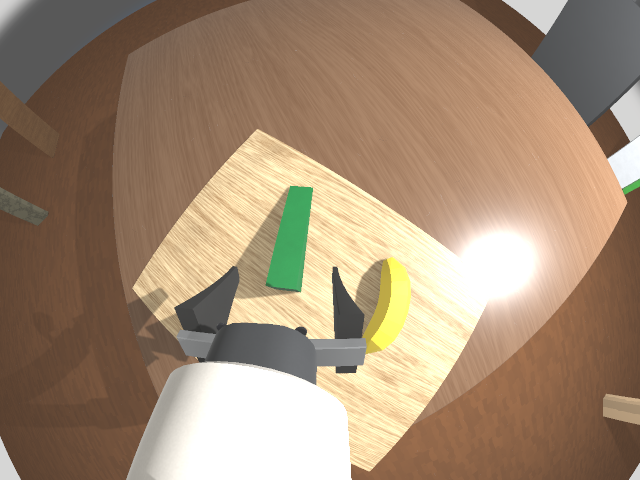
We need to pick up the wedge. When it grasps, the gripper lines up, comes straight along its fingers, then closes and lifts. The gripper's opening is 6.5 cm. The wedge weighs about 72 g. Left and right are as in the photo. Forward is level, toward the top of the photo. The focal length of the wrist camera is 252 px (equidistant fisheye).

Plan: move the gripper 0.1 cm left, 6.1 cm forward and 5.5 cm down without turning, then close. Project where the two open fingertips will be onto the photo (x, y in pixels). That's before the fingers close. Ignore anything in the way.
[259, 217] and [327, 216]

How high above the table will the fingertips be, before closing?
3.3 cm

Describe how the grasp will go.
The fingers miss it, and close on air.

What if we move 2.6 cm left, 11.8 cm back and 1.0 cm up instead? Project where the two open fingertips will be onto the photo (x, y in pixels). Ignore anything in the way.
[202, 429] and [292, 442]

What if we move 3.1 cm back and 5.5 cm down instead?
[257, 314] and [330, 315]

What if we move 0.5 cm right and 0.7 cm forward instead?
[246, 264] and [340, 264]

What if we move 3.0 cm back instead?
[237, 316] and [332, 318]
